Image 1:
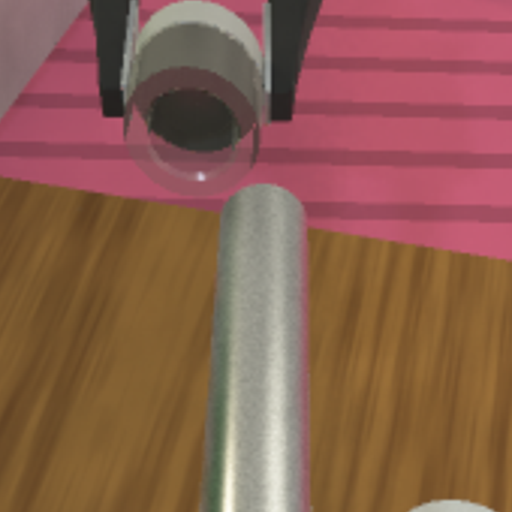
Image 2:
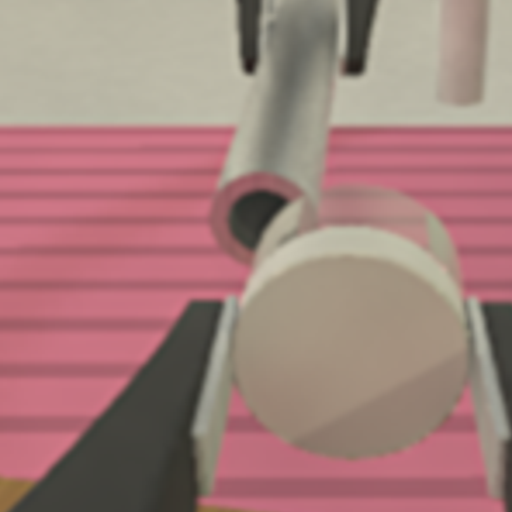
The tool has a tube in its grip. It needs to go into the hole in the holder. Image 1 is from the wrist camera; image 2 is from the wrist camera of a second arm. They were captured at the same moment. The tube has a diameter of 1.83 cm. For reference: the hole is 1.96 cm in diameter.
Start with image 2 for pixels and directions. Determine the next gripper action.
Tilt the tube's tail end 2° right and 4° away from the camera, pivoting on its leading end. Shift the tube 16.1 mm right and 4.6 mm toward the camera. Then guide it straight in.
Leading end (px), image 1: (263, 225)
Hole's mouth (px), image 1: (191, 136)
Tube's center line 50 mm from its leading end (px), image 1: (258, 399)
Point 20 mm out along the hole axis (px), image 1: (184, 198)
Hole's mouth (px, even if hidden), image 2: (357, 281)
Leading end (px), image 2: (263, 222)
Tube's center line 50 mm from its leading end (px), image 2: (287, 116)
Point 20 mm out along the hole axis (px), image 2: (361, 230)
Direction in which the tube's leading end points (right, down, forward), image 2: [-0.03, 0.52, -0.85]
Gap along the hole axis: 25.6 mm
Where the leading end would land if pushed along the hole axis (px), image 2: (242, 286)
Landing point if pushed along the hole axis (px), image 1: (268, 145)
